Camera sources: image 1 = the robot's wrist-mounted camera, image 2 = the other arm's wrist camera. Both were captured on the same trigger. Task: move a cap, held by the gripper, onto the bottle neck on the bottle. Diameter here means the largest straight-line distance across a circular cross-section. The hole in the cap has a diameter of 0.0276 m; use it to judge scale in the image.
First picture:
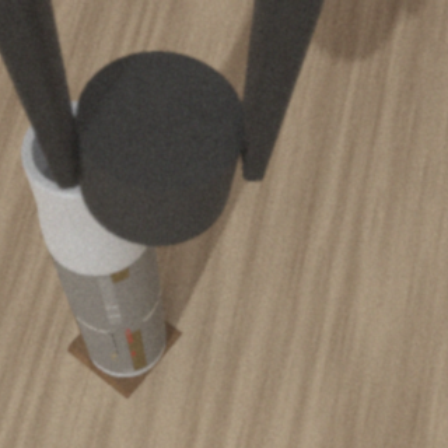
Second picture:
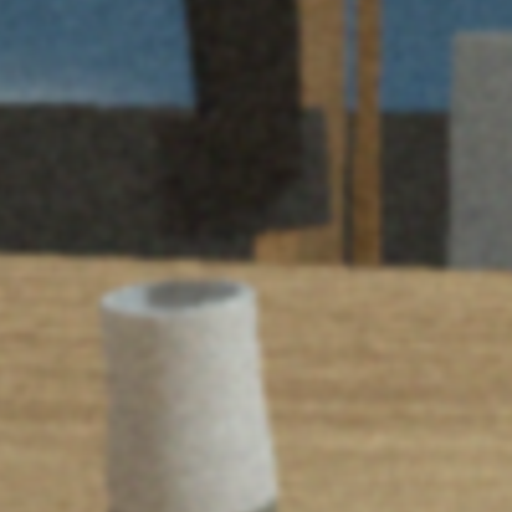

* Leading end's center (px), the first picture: [155, 180]
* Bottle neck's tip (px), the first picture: [78, 146]
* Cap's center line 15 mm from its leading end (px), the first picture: [159, 138]
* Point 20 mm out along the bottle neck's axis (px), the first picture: [64, 88]
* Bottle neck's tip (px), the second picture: [176, 294]
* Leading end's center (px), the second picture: [245, 229]
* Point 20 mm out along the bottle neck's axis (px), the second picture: [167, 180]
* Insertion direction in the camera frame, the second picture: [0.08, 0.99, 0.14]
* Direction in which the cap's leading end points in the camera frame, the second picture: [0.08, 1.00, 0.03]
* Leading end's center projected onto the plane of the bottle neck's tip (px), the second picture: [248, 266]
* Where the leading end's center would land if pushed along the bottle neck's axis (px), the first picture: [156, 197]

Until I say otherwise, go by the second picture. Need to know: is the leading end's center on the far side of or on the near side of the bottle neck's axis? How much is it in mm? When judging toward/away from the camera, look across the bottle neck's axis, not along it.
18.9 mm to the far side

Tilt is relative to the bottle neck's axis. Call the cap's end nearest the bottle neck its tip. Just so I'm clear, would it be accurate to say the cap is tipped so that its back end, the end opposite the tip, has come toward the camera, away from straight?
No

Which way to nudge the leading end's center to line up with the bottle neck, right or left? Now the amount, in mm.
13.1 mm left

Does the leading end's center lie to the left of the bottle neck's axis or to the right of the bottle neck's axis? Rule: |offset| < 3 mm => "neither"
Right
